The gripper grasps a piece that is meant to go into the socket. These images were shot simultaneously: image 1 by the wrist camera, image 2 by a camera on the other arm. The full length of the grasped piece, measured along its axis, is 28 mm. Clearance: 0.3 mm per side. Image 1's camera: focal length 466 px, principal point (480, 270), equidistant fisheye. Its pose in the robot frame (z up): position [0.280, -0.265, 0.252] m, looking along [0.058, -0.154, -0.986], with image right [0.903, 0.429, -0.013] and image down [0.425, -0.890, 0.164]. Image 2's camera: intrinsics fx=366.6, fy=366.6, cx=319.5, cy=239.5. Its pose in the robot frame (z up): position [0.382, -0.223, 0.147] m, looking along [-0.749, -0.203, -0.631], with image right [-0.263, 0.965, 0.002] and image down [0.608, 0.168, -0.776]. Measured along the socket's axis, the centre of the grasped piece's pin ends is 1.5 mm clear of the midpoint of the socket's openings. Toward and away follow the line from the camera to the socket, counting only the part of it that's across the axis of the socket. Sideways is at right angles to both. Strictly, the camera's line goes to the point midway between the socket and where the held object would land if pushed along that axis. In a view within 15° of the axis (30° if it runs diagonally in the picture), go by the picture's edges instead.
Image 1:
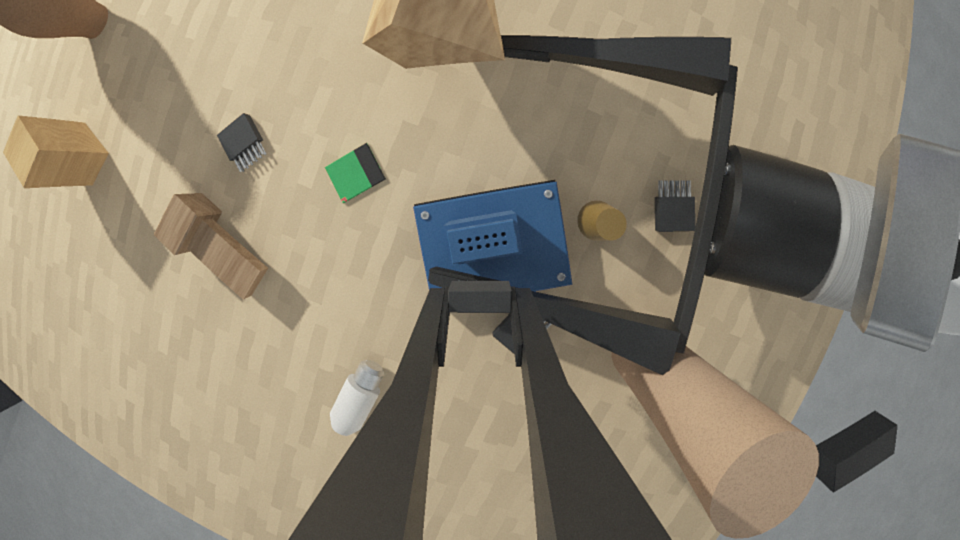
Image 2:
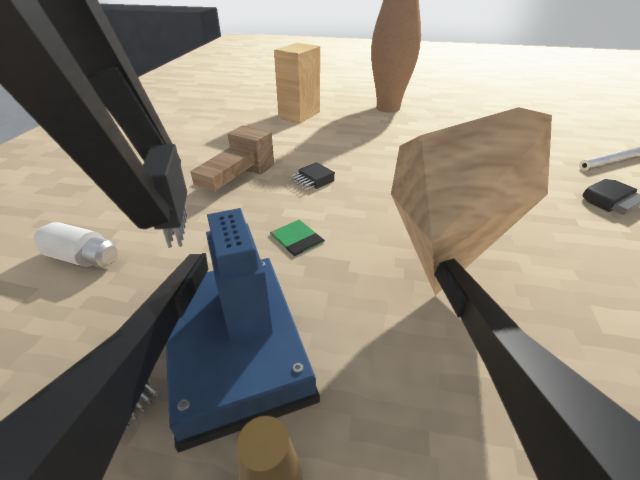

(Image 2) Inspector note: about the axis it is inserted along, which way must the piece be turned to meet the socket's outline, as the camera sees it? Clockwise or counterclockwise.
counterclockwise

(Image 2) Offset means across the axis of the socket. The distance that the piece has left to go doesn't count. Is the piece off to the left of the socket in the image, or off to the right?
It's off to the left.

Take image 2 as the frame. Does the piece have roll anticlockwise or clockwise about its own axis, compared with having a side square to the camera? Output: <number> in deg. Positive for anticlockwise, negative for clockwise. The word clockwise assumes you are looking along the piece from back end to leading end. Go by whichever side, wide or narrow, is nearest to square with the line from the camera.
-15.3
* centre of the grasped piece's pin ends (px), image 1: (480, 286)
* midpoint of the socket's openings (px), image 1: (482, 242)
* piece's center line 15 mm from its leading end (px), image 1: (480, 294)
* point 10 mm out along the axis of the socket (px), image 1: (482, 245)
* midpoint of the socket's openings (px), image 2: (229, 230)
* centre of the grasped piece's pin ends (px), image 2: (178, 230)
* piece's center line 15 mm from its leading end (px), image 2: (168, 195)
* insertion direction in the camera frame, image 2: [0.00, 0.78, 0.63]
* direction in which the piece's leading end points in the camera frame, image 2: [-0.01, 0.78, 0.63]
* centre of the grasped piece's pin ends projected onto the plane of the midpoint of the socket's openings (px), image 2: (179, 234)
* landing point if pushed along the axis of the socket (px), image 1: (480, 285)
